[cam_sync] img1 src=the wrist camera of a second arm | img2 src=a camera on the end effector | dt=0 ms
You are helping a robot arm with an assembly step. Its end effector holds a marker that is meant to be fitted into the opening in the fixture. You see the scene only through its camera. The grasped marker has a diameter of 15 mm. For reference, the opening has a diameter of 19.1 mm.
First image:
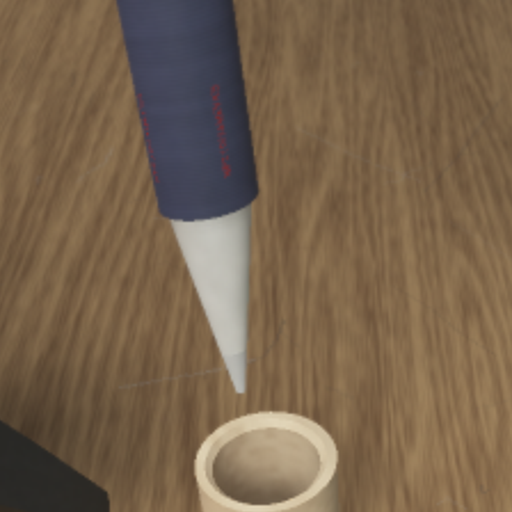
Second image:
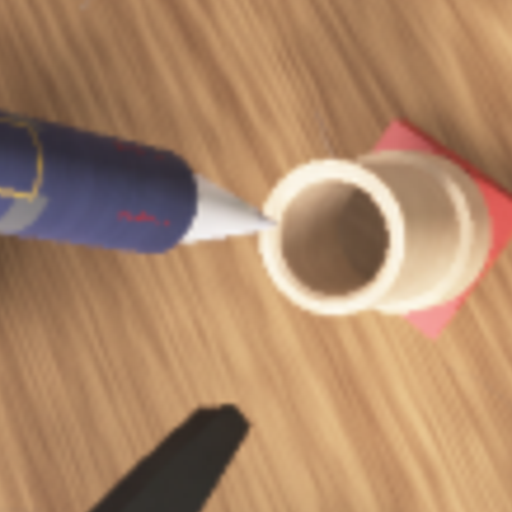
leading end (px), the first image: (240, 391)
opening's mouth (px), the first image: (265, 460)
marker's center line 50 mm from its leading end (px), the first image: (185, 61)
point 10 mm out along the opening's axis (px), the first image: (260, 416)
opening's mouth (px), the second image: (330, 237)
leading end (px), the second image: (272, 223)
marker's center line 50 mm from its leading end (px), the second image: (72, 185)
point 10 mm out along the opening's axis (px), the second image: (306, 239)
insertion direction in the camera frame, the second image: [0.52, 0.03, 0.85]
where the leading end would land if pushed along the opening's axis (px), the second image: (301, 221)
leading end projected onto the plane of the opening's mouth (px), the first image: (247, 443)
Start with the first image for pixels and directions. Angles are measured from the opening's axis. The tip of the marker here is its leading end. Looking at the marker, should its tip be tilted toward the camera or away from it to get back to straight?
away
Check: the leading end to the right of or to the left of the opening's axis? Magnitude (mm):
left, 2.7 mm
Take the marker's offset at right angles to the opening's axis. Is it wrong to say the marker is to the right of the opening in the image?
Yes
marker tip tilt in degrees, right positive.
2
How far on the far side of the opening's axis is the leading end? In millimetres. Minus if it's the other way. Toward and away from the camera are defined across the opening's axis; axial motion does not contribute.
4.9
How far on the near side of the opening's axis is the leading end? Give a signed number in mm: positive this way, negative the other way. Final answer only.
-4.9
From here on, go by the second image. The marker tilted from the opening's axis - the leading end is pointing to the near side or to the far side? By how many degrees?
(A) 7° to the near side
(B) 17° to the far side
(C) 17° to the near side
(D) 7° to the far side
A
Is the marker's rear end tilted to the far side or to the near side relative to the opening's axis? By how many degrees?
far side, 7°
